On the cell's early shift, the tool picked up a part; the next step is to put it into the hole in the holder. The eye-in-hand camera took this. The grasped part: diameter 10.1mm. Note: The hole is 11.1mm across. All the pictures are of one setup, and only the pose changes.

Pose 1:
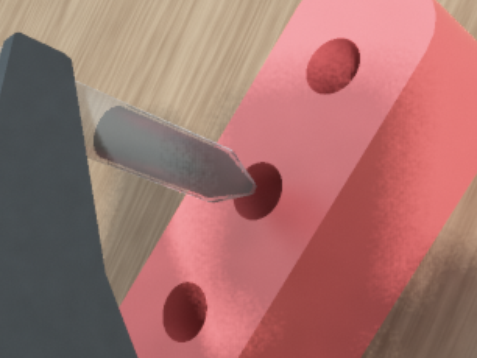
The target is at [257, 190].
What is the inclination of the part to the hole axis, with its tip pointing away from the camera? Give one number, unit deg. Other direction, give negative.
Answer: -1
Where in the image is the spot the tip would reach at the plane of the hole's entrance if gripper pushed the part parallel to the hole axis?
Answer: [257, 191]

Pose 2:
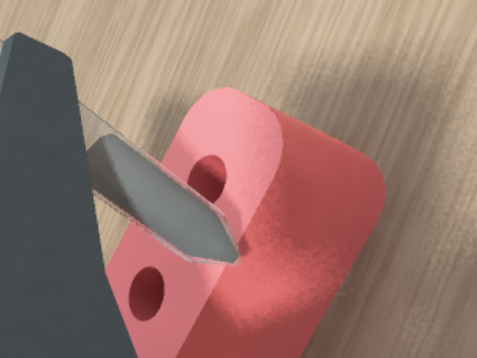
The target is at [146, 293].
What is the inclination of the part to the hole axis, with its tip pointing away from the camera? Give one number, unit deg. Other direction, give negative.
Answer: -2
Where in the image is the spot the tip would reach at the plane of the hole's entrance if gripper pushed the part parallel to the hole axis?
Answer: [259, 266]

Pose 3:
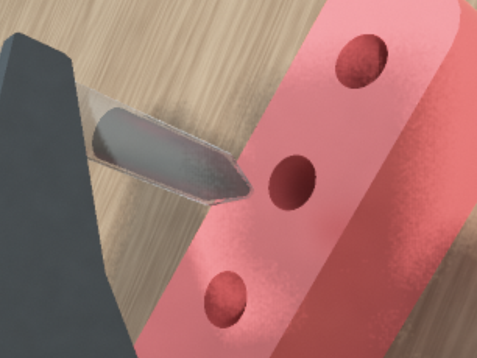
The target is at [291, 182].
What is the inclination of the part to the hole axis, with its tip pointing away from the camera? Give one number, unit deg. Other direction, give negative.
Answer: 0
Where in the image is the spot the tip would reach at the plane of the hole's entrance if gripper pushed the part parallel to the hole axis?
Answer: [285, 207]
